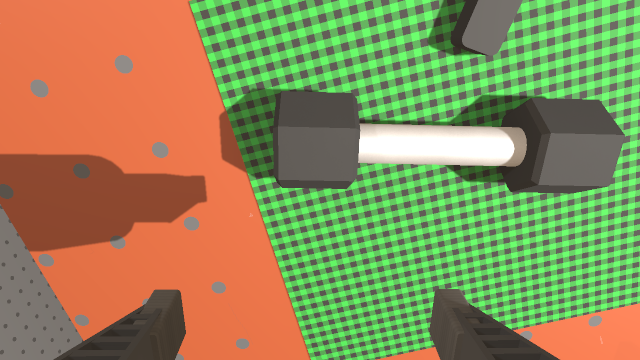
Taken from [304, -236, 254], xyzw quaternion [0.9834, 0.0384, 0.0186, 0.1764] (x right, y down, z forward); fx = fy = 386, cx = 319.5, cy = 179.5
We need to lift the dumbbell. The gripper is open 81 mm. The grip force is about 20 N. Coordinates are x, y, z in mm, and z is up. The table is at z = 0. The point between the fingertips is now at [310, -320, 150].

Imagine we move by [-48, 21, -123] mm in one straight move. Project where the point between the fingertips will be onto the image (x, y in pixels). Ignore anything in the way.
[232, 143]

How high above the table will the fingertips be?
27 mm

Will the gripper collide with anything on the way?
Yes

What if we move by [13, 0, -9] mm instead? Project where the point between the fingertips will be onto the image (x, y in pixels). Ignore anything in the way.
[344, 296]

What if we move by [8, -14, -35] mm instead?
[325, 285]

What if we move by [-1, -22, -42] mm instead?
[303, 289]

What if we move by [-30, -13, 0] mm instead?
[215, 339]

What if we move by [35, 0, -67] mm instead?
[379, 225]

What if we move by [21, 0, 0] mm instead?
[373, 315]
